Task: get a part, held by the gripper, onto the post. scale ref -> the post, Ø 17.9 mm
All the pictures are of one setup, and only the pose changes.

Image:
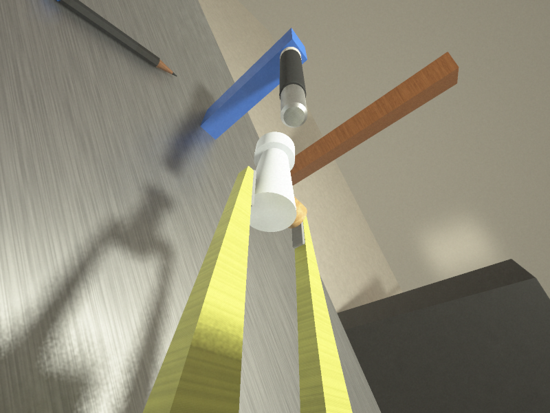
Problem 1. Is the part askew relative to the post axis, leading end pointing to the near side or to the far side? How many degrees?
far side, 2°

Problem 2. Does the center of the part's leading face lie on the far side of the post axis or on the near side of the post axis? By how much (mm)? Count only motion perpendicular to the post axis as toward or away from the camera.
far side, 9.4 mm

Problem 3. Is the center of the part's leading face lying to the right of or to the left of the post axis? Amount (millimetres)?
left, 12.2 mm
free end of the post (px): [294, 116]
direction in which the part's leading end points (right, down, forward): [0.05, -0.68, 0.73]
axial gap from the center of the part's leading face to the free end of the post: 23.5 mm

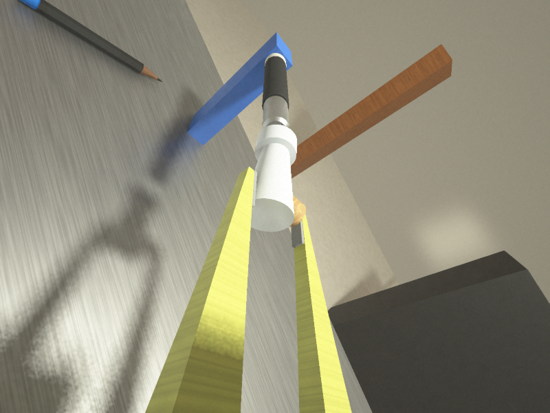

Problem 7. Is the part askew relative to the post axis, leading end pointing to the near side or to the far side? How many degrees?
near side, 4°

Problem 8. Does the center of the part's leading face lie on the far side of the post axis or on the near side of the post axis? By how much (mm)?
near side, 2.3 mm

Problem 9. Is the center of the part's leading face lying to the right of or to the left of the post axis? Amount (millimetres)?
right, 0.9 mm
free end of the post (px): [275, 130]
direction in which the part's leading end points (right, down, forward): [0.09, -0.77, 0.63]
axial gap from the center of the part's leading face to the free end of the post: 16.3 mm

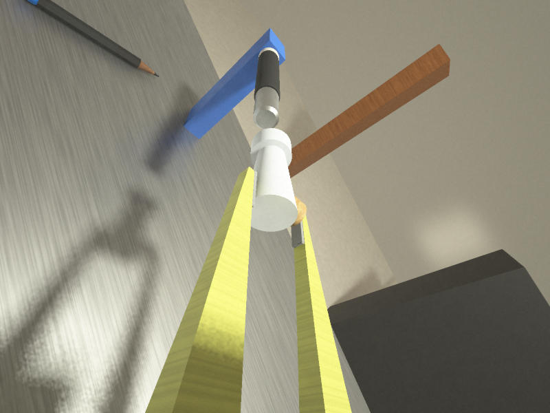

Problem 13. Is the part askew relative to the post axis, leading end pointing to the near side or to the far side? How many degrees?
0°

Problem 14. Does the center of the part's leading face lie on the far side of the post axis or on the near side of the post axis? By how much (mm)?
far side, 2.2 mm

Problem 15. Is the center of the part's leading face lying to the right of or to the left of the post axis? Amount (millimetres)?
right, 3.9 mm
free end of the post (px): [266, 119]
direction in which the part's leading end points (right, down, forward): [0.00, -0.72, 0.69]
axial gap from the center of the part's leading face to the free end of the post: 27.6 mm

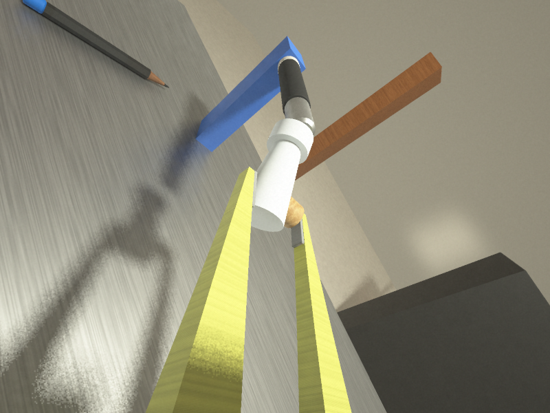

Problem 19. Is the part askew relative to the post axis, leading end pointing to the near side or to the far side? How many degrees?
near side, 12°

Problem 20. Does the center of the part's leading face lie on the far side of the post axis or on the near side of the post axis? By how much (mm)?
near side, 6.7 mm

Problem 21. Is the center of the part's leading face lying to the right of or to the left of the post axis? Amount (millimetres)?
left, 5.1 mm
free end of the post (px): [301, 132]
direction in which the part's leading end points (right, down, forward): [0.33, -0.83, 0.45]
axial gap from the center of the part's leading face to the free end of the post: 12.1 mm

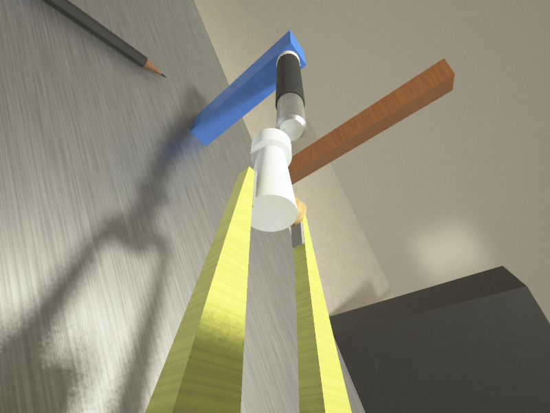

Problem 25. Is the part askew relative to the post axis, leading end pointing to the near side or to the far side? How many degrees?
near side, 1°

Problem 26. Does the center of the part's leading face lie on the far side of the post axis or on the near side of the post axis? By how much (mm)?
far side, 10.1 mm

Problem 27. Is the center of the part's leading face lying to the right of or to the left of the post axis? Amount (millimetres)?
left, 11.9 mm
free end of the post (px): [291, 130]
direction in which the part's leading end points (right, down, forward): [0.00, -0.72, 0.69]
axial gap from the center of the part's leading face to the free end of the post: 0.5 mm

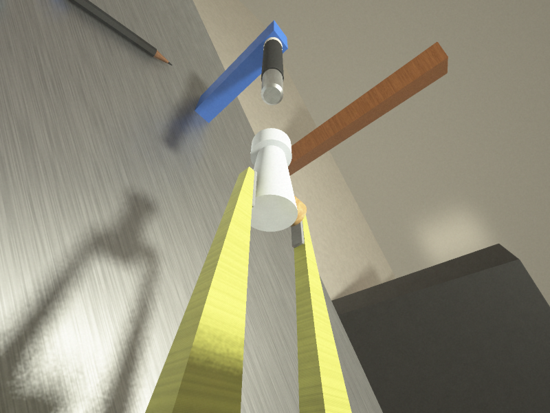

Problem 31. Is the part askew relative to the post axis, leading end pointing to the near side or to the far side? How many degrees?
0°

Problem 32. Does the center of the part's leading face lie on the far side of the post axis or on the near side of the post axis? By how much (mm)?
0.0 mm

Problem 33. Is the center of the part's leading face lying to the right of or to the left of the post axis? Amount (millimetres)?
0.0 mm
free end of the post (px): [272, 95]
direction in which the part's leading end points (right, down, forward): [0.00, -0.72, 0.69]
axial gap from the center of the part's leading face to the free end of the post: 69.9 mm

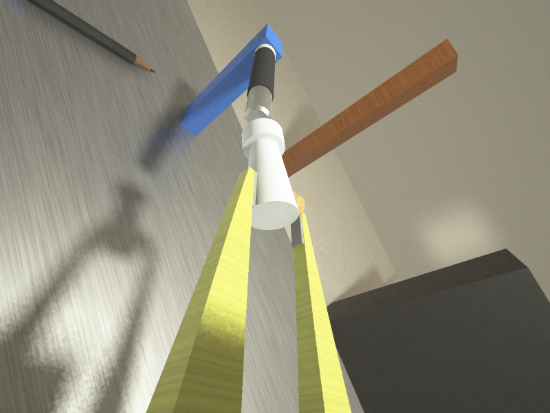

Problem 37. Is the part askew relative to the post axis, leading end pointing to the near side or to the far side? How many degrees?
near side, 8°

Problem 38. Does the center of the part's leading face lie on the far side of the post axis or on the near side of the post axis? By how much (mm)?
near side, 4.7 mm

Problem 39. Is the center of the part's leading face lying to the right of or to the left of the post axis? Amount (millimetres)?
right, 4.0 mm
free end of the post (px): [257, 119]
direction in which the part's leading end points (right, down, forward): [-0.11, -0.83, 0.55]
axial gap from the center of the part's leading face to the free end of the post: 24.5 mm

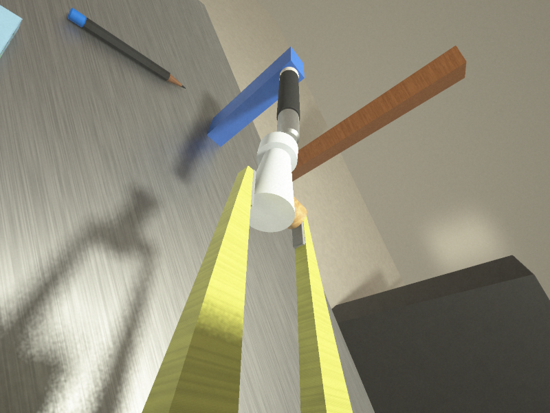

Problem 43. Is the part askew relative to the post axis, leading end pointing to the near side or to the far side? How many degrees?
far side, 3°

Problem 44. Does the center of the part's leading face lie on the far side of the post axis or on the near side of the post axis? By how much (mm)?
near side, 17.5 mm

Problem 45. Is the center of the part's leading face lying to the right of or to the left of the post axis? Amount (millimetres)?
left, 6.2 mm
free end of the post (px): [287, 140]
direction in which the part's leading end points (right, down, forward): [0.10, -0.68, 0.72]
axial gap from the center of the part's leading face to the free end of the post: 37.5 mm
